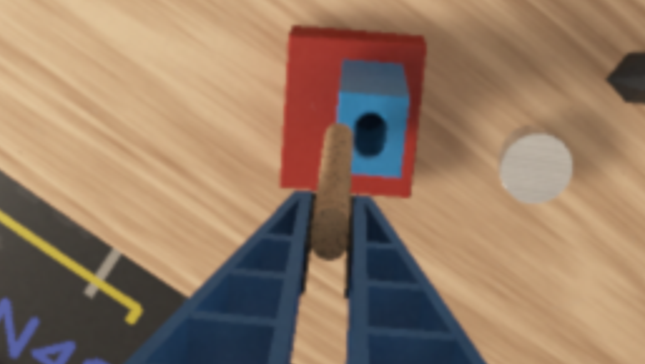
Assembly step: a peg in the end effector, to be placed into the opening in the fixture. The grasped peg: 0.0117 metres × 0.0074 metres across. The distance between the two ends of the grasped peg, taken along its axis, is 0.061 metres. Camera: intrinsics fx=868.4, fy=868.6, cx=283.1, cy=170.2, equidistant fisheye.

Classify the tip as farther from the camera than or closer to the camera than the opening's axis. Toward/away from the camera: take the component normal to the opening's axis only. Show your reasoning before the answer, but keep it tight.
Tip at [338, 143], opening at [370, 135]
Gap along the axis ≈ 12.8 mm
Pushed straight in, it lands at [339, 130]
Its miss has a component of 4.6 px closer to the camera
Scale that way ≈ 3.4 px/mm
Offset = 4.6 / 3.4 = 1.4 mm
Final answer: Closer
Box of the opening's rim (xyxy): [354, 113, 387, 157]
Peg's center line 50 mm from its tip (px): [331, 213]
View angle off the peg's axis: 17°
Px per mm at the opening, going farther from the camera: 3.4
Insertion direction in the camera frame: [0.09, -0.33, 0.94]
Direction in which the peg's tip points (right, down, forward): [0.09, -0.33, 0.94]
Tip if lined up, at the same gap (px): [371, 149]
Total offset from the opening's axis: 8.9 mm
